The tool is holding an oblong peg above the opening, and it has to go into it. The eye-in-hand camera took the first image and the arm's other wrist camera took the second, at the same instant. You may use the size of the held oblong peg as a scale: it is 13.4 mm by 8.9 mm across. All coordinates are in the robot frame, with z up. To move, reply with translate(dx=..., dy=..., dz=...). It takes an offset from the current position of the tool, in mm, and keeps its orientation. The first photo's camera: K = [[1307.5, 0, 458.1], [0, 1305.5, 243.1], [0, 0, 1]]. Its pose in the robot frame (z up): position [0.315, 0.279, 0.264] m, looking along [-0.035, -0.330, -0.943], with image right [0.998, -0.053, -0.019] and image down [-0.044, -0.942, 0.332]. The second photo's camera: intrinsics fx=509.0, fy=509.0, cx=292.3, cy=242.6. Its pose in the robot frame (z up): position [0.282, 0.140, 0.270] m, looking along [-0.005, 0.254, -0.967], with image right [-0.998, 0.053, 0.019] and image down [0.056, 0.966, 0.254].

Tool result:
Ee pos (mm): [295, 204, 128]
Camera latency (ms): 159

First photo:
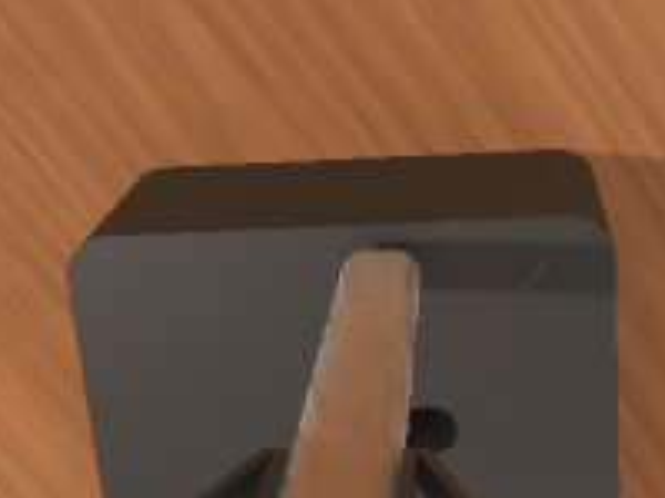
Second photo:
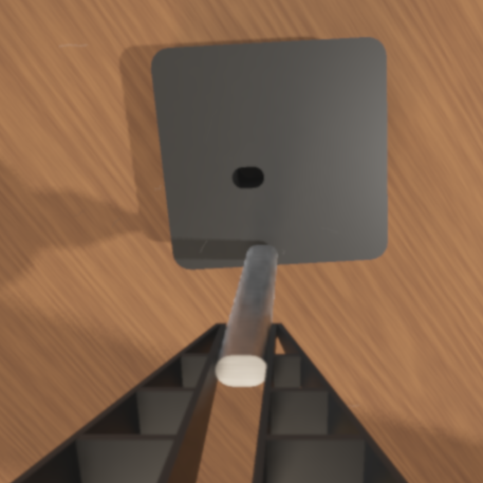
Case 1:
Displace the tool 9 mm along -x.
translate(dx=-9, dy=0, dz=0)
